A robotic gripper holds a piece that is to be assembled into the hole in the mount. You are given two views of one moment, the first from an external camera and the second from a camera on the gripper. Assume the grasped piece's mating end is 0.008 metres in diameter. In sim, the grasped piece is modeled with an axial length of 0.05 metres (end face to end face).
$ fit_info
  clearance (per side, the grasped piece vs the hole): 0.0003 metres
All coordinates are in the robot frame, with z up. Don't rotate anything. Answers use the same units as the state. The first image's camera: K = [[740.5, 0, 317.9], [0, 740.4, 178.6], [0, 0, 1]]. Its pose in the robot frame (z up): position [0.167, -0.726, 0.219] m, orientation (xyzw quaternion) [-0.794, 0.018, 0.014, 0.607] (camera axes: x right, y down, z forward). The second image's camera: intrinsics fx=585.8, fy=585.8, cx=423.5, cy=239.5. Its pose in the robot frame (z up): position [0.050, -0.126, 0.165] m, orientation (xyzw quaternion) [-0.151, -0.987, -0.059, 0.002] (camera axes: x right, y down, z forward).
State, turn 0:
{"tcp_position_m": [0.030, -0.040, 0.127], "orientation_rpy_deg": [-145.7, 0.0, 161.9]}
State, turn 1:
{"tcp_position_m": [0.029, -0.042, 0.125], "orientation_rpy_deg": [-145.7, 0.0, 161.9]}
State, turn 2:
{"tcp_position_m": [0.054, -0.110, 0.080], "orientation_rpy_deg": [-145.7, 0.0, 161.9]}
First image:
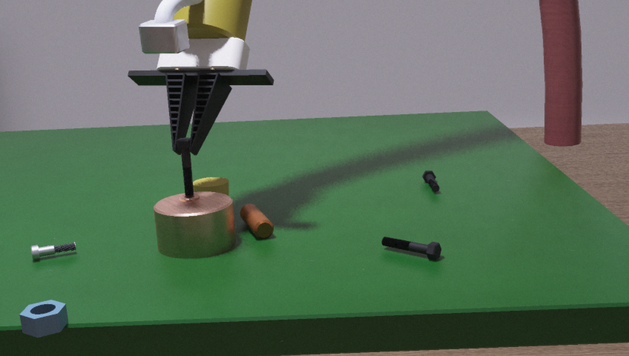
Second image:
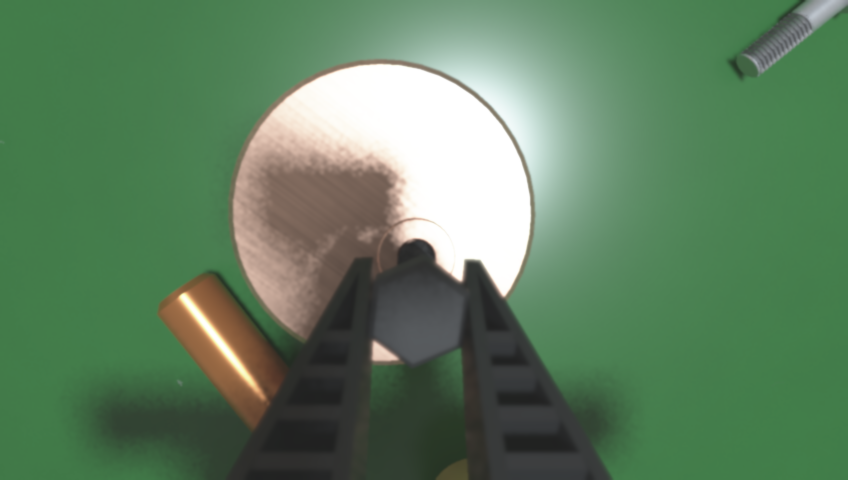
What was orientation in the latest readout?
[-145.7, 0.0, 161.9]

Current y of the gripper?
-0.110 m
